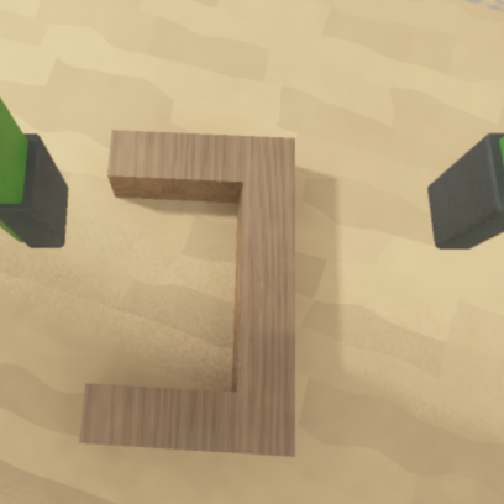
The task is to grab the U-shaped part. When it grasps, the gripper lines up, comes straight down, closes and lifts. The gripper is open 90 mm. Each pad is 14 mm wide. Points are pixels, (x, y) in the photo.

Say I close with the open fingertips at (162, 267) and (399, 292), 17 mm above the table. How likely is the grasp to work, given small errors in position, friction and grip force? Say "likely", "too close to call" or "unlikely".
too close to call
